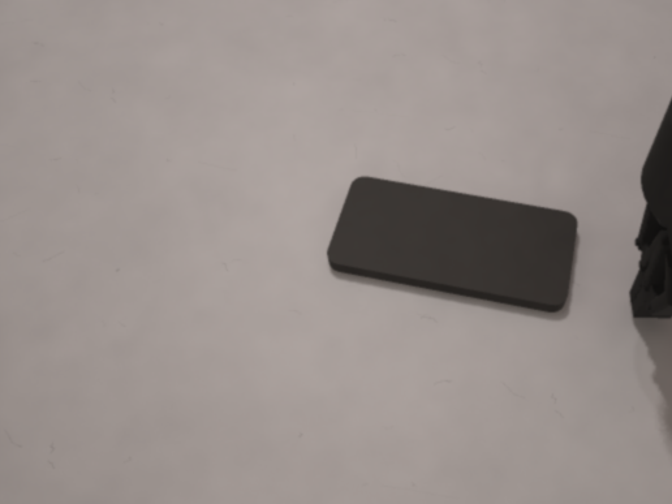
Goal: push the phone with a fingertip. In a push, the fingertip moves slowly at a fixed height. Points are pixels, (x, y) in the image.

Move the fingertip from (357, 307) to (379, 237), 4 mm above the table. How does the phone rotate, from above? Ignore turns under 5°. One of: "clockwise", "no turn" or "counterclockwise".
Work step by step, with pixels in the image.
In the image, it goes mostly up.
The center of mass is at (453, 241).
The push's line passes left of the center of mass.
Pushing up, left of the center of mass, turns it clockwise.
Answer: clockwise
